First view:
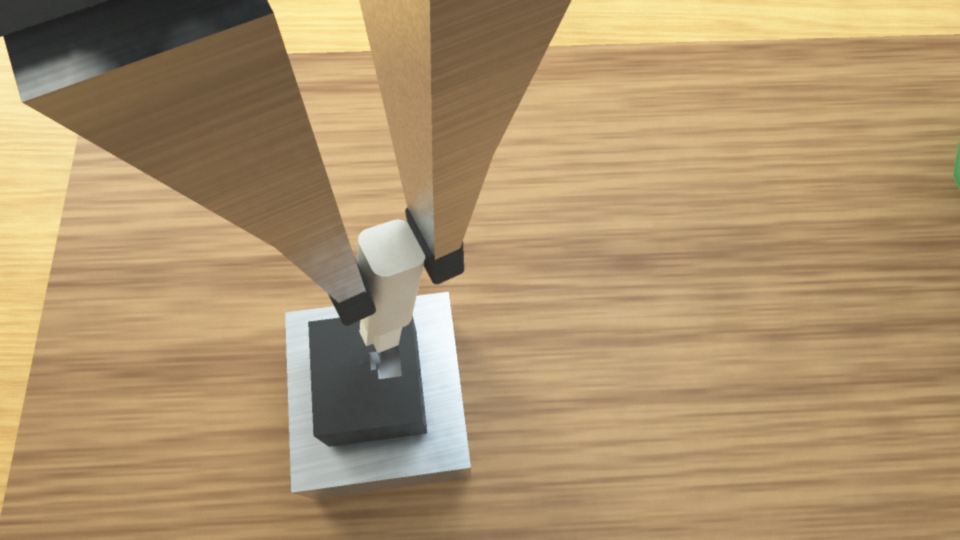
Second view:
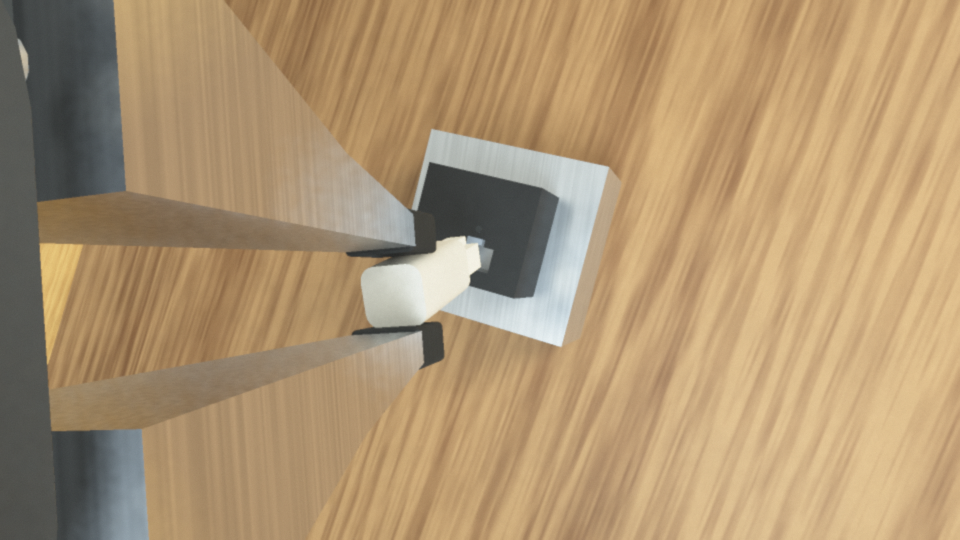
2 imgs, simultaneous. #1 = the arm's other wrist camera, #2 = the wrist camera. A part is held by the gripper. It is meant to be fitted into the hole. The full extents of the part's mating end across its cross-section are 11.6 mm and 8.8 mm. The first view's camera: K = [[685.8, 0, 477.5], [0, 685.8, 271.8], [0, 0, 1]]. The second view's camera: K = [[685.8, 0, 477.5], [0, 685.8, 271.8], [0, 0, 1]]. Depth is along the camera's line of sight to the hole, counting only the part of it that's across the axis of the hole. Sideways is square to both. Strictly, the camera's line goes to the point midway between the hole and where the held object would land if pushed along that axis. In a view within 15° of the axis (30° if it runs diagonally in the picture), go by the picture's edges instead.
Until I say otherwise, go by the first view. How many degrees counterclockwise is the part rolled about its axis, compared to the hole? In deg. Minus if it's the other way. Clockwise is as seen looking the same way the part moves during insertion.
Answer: +19

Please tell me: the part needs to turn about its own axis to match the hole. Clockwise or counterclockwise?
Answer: clockwise

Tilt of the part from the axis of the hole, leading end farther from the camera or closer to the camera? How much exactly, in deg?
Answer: closer, 3°

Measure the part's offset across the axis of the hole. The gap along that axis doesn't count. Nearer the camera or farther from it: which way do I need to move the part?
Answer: Nearer the camera.

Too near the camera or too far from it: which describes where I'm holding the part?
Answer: Too far from it.

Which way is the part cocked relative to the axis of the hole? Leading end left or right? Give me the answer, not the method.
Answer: left

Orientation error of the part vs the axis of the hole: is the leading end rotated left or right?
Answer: left
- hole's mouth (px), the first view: (388, 358)
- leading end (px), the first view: (380, 332)
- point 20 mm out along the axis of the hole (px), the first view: (380, 341)
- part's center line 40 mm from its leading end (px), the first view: (389, 266)
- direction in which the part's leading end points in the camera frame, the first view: [-0.18, 0.48, 0.86]
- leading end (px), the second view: (459, 256)
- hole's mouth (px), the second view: (471, 256)
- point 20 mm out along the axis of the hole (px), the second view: (448, 254)
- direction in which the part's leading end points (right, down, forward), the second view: [0.25, -0.19, 0.95]
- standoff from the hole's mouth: 19.2 mm
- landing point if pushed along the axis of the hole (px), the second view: (480, 258)
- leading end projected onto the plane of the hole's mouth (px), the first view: (387, 349)
